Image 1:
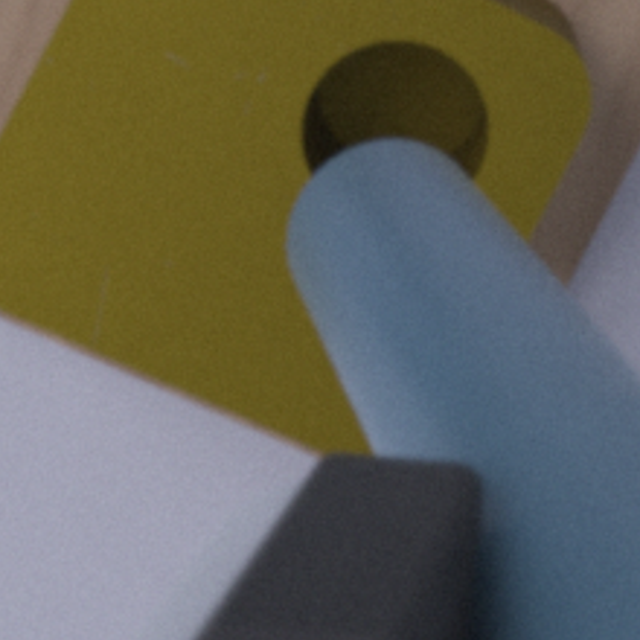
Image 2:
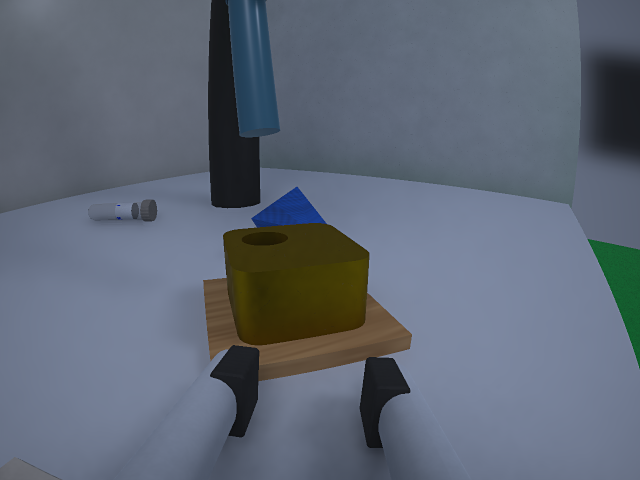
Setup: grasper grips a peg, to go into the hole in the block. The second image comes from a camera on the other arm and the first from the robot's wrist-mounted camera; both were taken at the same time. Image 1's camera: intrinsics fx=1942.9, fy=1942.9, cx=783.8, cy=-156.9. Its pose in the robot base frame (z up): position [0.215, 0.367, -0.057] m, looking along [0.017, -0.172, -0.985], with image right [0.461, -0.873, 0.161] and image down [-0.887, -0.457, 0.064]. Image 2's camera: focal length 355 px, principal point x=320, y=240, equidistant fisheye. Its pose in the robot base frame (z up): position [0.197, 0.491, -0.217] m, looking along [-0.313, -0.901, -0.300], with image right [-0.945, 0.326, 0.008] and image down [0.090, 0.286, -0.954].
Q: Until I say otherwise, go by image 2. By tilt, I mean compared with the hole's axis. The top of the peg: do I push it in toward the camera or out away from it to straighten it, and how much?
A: In toward the camera, 11 degrees
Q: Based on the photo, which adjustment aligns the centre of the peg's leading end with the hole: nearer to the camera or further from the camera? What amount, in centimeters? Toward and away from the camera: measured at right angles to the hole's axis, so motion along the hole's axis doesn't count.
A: 0.0 cm
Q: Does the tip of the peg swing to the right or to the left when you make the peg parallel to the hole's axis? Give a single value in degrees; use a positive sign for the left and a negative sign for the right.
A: 6
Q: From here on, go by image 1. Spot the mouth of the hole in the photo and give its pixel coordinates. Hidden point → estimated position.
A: x=395, y=131
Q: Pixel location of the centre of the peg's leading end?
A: x=386, y=234
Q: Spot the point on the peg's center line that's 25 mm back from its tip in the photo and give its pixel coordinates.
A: x=452, y=335
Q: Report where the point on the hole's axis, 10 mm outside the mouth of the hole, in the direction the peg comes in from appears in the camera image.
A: x=392, y=153
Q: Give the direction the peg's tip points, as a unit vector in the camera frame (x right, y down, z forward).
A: [-0.37, -0.10, 0.92]
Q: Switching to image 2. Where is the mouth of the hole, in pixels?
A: x=264, y=238
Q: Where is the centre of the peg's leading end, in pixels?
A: x=260, y=132
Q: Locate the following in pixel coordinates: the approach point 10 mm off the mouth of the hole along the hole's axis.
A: x=263, y=214
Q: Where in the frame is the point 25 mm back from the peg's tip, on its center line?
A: x=253, y=73
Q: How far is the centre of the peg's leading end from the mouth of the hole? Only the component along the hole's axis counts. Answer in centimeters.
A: 4.3 cm
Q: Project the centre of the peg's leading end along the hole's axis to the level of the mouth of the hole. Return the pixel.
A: x=262, y=238
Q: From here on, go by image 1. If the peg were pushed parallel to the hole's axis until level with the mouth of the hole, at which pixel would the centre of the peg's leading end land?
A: x=403, y=126
